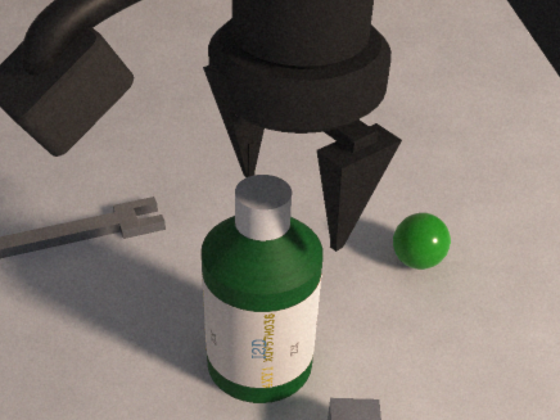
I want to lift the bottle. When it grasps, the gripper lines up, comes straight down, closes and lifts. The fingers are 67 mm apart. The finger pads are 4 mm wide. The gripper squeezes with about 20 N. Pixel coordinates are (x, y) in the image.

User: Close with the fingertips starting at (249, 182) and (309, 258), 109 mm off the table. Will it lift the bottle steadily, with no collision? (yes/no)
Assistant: yes
